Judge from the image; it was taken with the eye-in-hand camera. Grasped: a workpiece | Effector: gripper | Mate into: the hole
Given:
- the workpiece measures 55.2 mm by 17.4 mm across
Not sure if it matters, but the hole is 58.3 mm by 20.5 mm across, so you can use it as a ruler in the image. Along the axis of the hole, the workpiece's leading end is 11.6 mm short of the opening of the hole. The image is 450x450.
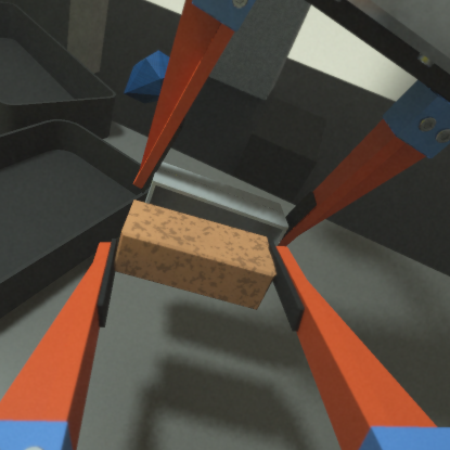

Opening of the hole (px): [211, 227]
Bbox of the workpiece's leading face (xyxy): [128, 201, 263, 267]
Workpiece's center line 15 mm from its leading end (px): [193, 255]
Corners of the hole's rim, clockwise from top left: [155, 185], [283, 229], [261, 265], [141, 224]
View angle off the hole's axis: 29.3 degrees
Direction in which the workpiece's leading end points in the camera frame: [0.10, -0.52, 0.85]
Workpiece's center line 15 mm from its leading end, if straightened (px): [193, 255]
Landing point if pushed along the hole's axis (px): [195, 221]

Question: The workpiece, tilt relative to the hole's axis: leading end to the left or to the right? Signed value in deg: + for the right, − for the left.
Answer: 0.0

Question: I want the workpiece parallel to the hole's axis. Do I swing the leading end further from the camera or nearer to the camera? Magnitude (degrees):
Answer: 0.0 degrees

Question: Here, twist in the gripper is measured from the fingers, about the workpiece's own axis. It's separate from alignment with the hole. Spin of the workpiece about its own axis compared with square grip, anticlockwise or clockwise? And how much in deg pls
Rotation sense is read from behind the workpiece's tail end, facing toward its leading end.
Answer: 13.2 degrees clockwise

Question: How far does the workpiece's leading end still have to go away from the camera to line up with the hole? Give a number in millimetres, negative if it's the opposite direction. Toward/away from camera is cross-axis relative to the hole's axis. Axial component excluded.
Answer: 2.6

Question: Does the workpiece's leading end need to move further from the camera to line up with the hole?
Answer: Yes

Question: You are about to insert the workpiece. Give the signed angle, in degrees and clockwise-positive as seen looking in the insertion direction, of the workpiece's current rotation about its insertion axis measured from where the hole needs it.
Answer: -3.7°
